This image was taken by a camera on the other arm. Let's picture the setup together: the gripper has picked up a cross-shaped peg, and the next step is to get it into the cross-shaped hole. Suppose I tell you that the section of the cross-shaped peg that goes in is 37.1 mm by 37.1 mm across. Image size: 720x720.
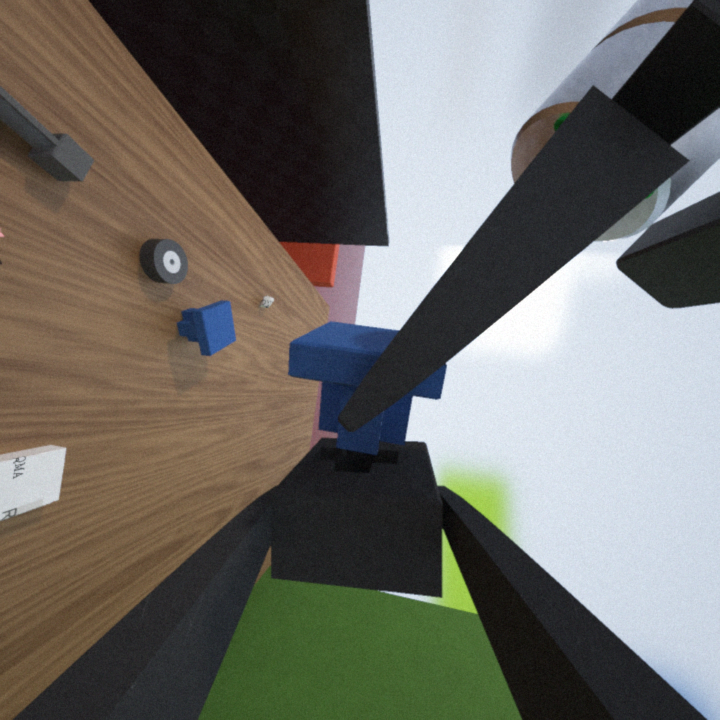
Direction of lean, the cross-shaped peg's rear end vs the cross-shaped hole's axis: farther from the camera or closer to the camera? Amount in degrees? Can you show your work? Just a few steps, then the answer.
If it were straight, the cross-shaped peg would be seen about 75° from end-on
It's seen about 61° from end-on
Its rear end leans 75 - 61 = 14° closer to the camera, so its leading end points farther from the camera
Answer: 14° closer
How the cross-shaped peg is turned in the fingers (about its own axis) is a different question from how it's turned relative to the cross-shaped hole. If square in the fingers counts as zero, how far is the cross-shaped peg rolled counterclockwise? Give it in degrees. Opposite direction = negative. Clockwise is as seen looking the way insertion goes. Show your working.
Across its leading end, its midline runs from (323,421) to (404,435)
Square in the fingers, that would run from (323,421) to (404,436)
So it's rolled about 1° counterclockwise
Answer: +1
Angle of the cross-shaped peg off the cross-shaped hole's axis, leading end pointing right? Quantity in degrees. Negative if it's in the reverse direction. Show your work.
Leading end at (363,428)
30 mm back along its center line: (371,364)
If it were straight, that would be at (363,361)
The difference has a component of 7.7 px right
At about 2.31 px/mm, that's 7.7 / 2.31 = 3.3 mm
Its rear end leans asin(3.3 / 30) = 6° that way, so its leading end points left
Answer: -6
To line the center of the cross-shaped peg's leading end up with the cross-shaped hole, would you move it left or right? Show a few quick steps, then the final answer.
Leading end at (363,428), cross-shaped hole at (356,454)
Gap along the axis ≈ 12.4 mm
Pushed straight in, it lands at (363,455)
Its miss has a component of 7.4 px right
Scale that way ≈ 2.22 px/mm
Offset = 7.4 / 2.22 = 3.3 mm
Answer: Left
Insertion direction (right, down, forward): [0.00, 1.00, 0.03]
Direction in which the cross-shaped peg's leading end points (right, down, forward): [-0.11, 0.96, 0.27]
